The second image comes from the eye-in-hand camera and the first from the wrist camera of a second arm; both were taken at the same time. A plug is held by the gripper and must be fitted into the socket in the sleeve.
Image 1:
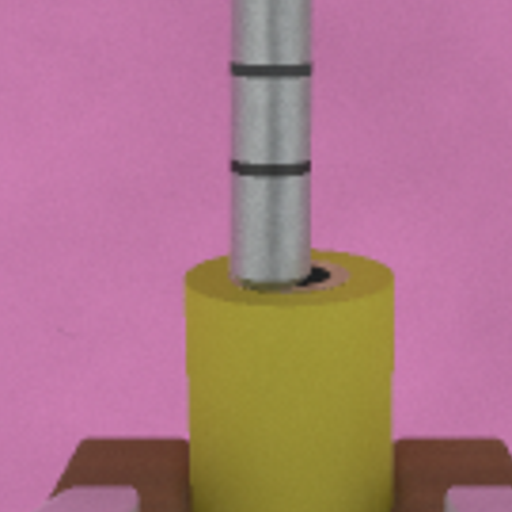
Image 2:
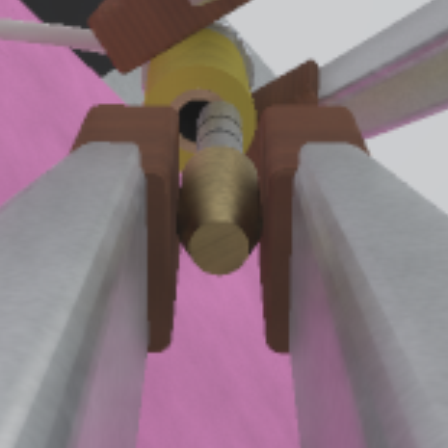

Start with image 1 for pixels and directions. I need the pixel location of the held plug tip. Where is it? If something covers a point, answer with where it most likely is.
[270, 282]
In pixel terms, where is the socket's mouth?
[289, 275]
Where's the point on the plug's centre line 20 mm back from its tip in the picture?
[271, 27]
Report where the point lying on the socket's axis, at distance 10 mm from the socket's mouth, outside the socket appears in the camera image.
[287, 153]
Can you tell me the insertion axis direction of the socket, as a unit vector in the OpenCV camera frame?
[0.01, 0.96, 0.26]
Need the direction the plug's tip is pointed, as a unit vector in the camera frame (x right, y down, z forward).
[-0.01, 0.97, 0.24]
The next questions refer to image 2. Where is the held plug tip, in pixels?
[219, 120]
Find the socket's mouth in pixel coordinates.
[198, 121]
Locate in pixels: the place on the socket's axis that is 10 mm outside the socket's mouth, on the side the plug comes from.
[199, 139]
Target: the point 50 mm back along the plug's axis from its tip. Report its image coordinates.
[219, 240]
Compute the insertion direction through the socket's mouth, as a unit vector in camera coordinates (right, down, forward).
[-0.03, -0.14, 0.99]
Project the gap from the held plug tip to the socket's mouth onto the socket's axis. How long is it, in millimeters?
0.2 mm
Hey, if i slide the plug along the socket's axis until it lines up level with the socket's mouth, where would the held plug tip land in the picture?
[219, 119]
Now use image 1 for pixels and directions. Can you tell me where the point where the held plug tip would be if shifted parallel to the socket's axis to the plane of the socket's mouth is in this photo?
[270, 285]
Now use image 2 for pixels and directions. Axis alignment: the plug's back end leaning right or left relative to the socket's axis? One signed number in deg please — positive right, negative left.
-2
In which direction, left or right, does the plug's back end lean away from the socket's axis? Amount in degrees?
Left, 2°
